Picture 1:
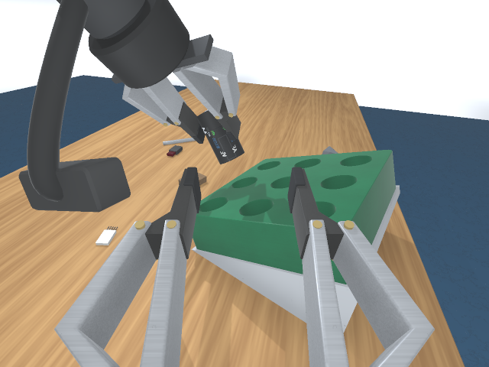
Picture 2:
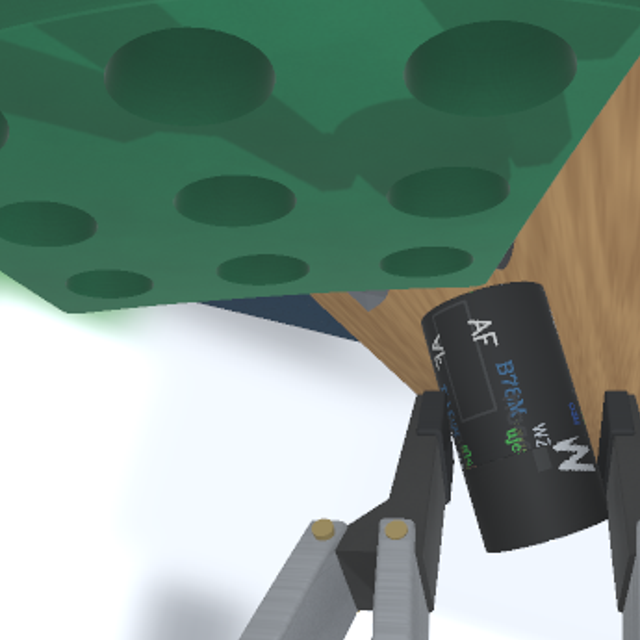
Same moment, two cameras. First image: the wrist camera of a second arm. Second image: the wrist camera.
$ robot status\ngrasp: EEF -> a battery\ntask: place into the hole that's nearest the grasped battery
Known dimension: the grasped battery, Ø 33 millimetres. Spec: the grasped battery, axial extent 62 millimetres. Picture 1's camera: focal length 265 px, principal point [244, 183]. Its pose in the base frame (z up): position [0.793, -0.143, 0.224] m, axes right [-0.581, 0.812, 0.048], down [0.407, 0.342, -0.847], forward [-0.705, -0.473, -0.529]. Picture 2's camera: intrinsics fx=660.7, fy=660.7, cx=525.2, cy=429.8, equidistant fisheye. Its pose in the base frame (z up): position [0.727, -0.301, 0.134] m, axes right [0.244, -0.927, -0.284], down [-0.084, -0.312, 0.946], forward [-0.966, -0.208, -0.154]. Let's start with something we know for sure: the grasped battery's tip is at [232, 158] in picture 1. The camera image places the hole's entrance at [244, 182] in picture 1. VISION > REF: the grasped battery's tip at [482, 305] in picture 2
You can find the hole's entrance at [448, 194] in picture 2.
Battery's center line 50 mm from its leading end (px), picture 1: [213, 119]
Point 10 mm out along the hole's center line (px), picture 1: [242, 174]
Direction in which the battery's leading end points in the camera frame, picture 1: [0.43, 0.88, 0.21]
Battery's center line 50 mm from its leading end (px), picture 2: [537, 492]
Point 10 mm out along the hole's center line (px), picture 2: [450, 227]
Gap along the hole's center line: 32.3 mm
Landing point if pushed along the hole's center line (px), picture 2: [473, 191]
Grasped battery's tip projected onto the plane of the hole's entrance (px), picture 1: [239, 182]
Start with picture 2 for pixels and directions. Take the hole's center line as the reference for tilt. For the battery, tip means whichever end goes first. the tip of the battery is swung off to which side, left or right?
left
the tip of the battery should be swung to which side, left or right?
right
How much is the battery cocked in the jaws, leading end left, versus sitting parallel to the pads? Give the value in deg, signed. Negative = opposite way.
16.3
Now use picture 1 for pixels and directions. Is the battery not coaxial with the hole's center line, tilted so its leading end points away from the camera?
No
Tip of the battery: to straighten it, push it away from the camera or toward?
Away
